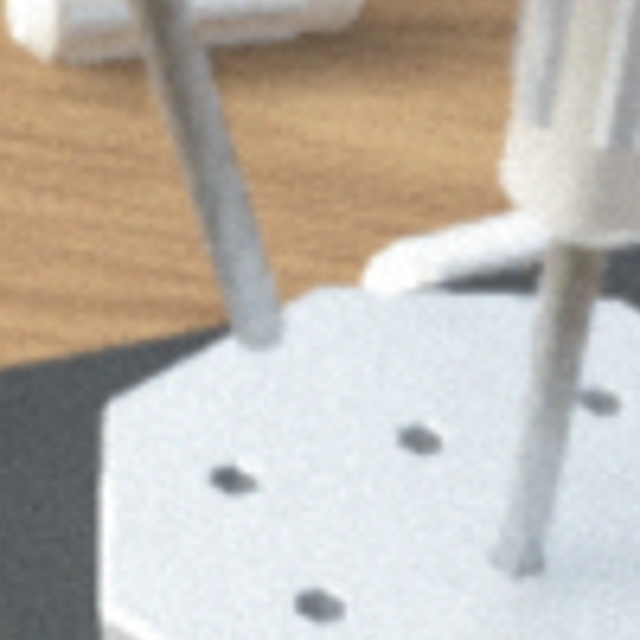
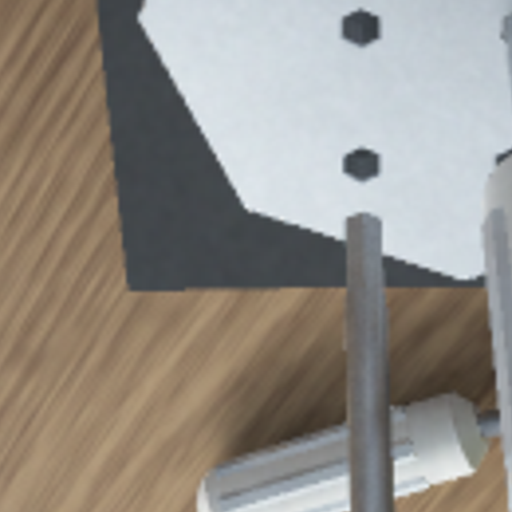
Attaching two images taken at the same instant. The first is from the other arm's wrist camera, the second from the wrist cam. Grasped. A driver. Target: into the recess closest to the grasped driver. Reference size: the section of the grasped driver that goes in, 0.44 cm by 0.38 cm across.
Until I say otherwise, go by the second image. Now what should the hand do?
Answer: Tilt the driver's tail end 20° toward the viewer, pivoting on its tip. Move the driver 1.4 mm away from the viewer. Then slide it straight in.
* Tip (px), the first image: (264, 336)
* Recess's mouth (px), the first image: (234, 478)
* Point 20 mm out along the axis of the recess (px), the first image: (255, 274)
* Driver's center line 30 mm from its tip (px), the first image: (170, 39)
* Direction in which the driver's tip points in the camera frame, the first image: [0.25, 0.57, 0.78]
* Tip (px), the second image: (362, 221)
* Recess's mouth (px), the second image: (362, 164)
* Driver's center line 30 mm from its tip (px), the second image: (371, 468)
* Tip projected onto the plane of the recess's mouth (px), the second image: (362, 154)
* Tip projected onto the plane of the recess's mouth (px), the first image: (249, 475)
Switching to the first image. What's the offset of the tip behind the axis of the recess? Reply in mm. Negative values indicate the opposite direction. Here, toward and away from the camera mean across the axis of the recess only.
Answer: 0.6
